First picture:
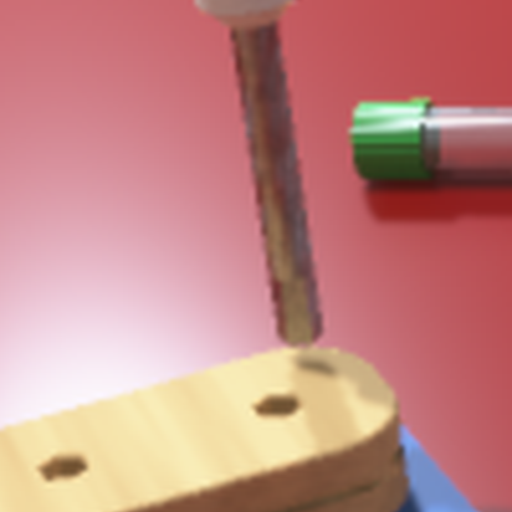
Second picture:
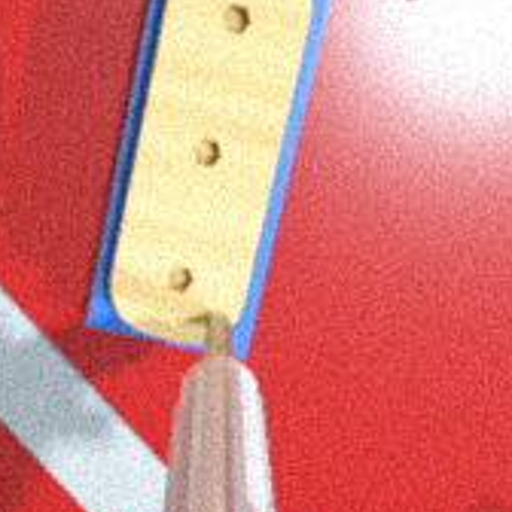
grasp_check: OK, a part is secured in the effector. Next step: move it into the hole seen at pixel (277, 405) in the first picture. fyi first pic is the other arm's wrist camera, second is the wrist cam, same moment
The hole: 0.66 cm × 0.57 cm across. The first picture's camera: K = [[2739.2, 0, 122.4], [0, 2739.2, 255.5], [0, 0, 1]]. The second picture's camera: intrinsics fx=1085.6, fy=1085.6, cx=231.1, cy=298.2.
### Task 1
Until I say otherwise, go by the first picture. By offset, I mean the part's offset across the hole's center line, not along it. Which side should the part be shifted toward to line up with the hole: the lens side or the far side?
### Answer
the lens side

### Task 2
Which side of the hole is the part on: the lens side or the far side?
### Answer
the far side

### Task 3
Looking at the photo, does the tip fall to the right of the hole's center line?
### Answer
Yes

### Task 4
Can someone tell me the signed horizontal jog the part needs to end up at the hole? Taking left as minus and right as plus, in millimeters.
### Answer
-4 mm

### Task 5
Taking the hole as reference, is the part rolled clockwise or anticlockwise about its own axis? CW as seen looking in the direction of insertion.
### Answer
Anticlockwise

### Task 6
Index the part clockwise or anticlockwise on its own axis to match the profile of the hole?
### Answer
Clockwise
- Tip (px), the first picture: (301, 337)
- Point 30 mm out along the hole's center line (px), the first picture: (243, 191)
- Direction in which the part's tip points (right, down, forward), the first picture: [0.16, 0.89, 0.42]
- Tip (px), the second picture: (219, 323)
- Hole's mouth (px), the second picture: (179, 279)
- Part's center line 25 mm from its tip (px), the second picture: (219, 356)
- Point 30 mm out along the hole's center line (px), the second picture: (173, 312)
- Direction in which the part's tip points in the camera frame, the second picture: [-0.01, -0.23, 0.97]
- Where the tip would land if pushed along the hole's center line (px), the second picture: (219, 320)
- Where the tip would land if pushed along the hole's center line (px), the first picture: (304, 356)

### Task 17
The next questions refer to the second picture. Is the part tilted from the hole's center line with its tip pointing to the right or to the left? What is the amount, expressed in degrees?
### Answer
0°
